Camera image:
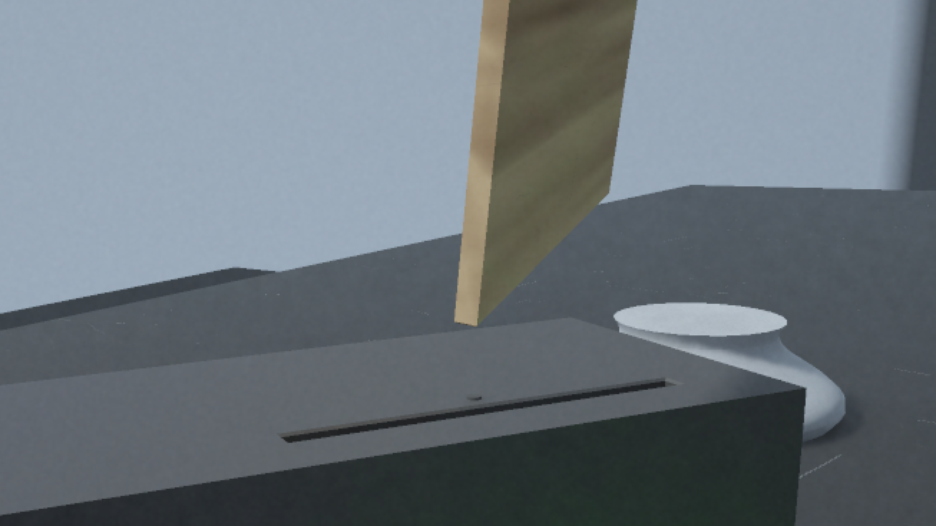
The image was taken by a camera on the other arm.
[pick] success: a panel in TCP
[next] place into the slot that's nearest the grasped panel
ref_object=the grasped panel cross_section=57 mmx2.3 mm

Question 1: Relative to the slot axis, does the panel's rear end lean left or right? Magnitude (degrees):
right, 5°
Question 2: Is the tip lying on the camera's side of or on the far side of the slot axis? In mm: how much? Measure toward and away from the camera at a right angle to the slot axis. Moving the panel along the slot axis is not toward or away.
camera's side, 9.7 mm
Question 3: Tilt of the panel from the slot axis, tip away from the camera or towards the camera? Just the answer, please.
away
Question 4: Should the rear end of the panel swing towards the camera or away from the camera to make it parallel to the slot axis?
away
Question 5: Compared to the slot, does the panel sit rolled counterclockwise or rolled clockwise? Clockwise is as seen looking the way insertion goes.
counterclockwise
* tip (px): (545,247)
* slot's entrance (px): (492,407)
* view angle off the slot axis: 74°
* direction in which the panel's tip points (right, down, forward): [-0.02, 0.91, 0.42]
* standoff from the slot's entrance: 22.5 mm
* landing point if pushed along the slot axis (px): (541,430)
